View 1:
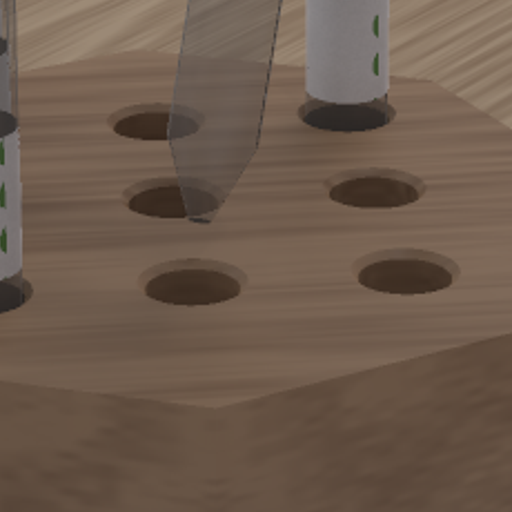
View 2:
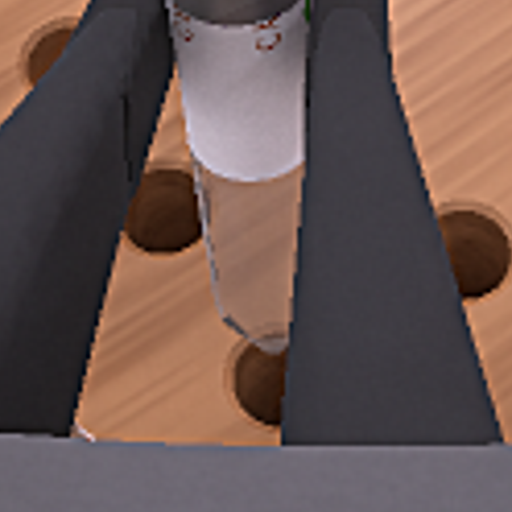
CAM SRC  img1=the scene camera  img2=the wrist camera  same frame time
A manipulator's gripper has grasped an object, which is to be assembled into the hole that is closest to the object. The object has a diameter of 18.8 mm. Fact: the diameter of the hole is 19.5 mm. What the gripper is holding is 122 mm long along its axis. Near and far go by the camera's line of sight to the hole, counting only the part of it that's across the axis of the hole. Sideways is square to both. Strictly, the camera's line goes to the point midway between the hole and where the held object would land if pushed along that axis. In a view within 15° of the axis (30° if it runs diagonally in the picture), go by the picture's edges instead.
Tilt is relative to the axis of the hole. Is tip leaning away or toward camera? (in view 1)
toward
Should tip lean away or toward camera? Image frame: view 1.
away
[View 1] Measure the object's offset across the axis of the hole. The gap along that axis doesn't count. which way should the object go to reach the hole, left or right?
left
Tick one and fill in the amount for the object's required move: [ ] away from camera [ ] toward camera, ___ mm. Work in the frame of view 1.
Toward camera, 3.0 mm
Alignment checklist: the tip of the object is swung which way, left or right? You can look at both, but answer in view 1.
left
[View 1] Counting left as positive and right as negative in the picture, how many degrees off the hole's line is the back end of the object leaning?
-9°
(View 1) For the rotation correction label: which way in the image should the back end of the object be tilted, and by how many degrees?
Left, 9°
